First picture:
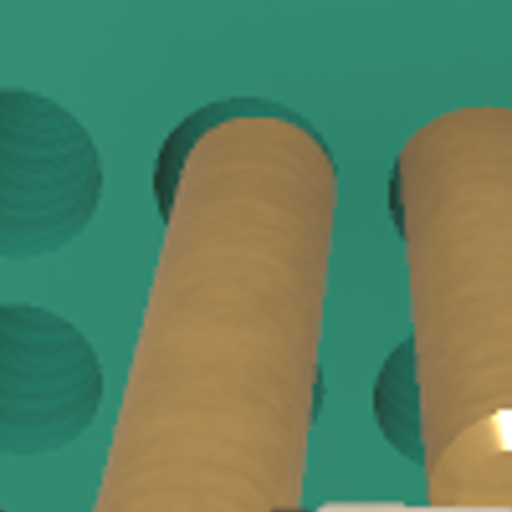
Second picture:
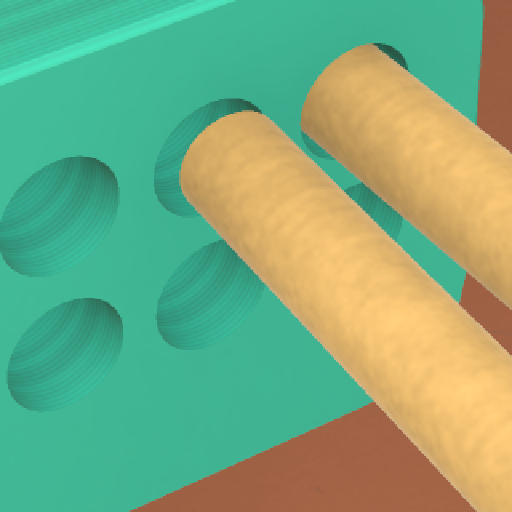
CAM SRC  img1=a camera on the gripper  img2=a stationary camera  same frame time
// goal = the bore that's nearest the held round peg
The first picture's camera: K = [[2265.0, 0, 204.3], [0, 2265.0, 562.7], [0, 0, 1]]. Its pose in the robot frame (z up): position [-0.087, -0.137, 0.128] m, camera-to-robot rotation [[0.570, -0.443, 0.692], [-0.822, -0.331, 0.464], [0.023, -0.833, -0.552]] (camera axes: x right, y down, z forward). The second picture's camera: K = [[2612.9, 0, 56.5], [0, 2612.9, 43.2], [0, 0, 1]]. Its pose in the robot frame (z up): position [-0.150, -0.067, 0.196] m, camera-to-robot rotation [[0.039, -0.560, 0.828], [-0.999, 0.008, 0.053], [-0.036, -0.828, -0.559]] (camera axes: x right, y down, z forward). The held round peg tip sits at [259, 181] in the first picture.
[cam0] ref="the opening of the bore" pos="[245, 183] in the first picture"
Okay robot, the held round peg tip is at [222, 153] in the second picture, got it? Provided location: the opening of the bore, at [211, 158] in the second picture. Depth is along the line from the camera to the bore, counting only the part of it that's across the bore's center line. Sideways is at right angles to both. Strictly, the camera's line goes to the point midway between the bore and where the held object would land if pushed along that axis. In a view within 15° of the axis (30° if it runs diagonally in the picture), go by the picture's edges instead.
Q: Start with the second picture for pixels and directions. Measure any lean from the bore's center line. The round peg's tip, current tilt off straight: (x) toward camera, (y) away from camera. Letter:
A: y
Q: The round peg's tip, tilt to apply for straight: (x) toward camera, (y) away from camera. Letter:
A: x
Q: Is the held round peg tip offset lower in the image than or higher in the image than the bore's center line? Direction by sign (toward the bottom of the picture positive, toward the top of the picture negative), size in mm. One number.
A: -1
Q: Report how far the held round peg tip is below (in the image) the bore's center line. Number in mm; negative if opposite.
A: -1
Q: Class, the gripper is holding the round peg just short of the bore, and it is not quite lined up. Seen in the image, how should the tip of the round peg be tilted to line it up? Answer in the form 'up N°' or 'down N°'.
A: down 3°
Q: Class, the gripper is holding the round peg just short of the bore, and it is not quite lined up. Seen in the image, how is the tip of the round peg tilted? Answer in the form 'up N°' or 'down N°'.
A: up 3°
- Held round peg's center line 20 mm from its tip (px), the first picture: [230, 337]
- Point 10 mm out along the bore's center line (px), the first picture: [241, 257]
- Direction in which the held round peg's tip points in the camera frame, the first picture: [0.10, -0.55, 0.83]
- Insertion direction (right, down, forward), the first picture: [0.04, -0.55, 0.83]
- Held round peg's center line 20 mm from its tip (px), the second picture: [358, 292]
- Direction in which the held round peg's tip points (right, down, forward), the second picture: [-0.45, -0.48, 0.75]
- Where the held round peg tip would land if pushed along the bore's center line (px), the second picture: [220, 151]
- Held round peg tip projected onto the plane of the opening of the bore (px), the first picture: [259, 179]
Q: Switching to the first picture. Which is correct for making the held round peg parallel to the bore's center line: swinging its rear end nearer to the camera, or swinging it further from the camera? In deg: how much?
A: 0°
